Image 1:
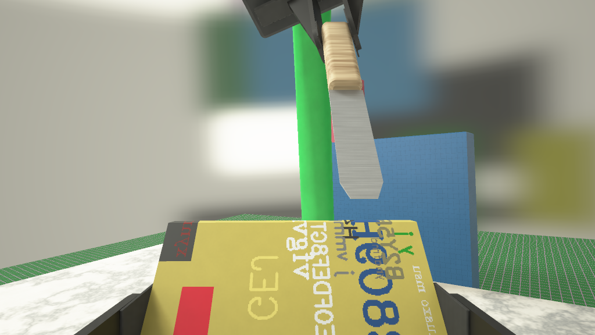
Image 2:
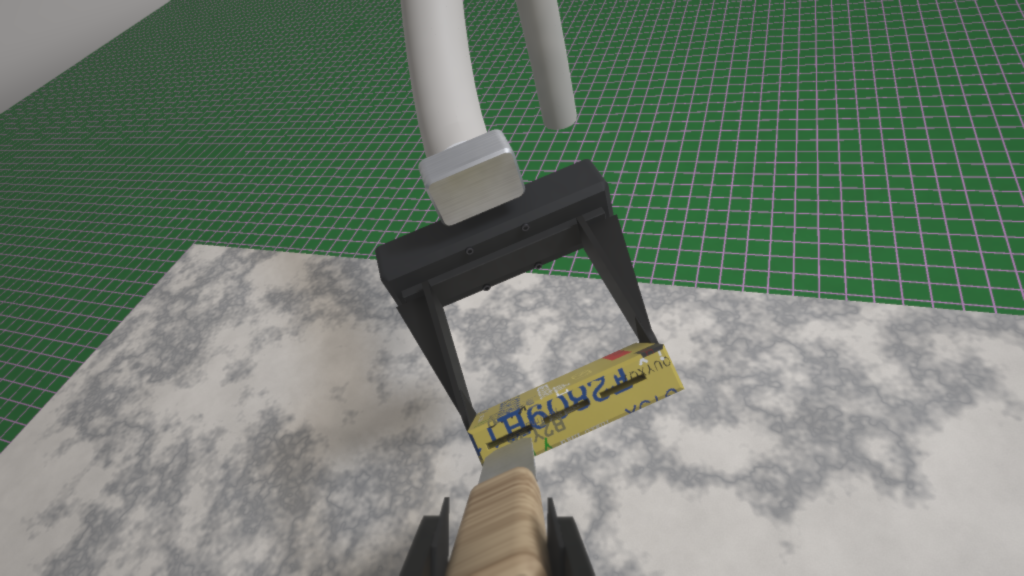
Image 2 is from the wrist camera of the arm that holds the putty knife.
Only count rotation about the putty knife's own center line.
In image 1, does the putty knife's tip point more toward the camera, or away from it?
Toward

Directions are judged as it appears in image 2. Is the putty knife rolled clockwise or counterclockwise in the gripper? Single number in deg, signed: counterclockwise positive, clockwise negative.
24

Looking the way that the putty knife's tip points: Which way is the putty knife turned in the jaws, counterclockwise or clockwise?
Counterclockwise
